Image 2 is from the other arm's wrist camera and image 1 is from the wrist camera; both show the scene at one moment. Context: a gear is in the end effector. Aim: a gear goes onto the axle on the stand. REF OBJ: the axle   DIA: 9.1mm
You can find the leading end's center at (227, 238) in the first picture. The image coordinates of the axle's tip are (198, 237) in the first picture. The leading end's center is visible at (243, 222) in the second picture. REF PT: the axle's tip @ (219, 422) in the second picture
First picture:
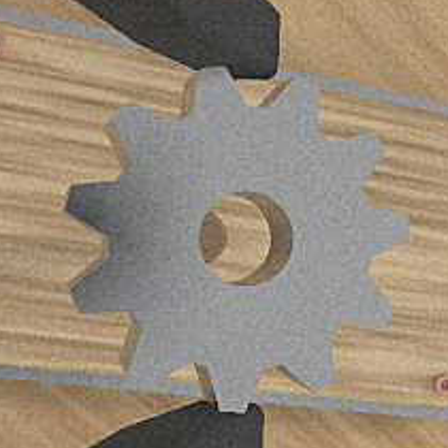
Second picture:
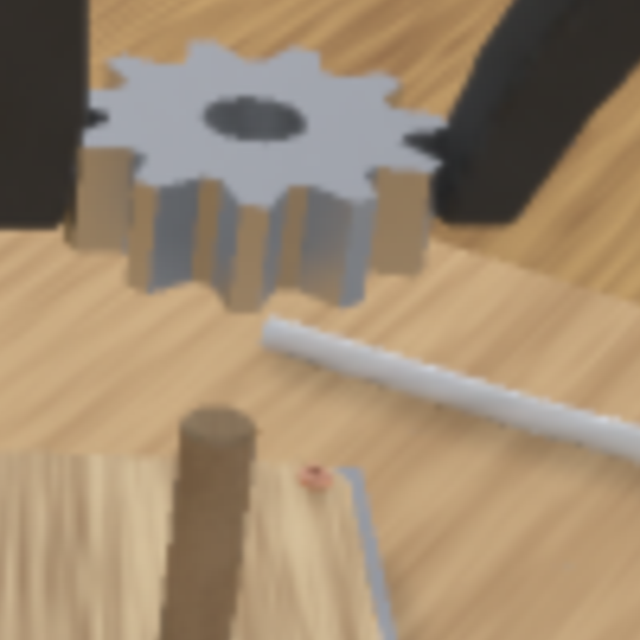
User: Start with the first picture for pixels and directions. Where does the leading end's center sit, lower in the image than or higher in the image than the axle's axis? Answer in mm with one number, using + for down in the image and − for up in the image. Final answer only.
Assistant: 0.0
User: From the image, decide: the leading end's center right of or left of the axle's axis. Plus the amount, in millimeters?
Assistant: Left, 0.4 mm
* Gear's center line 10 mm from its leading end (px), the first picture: (242, 238)
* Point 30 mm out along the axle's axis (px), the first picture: (236, 238)
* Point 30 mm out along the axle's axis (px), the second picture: (245, 190)
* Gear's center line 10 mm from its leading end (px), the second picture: (252, 140)
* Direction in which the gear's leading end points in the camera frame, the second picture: [-0.03, 0.84, 0.54]
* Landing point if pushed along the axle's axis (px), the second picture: (220, 423)
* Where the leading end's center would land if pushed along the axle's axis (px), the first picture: (196, 237)
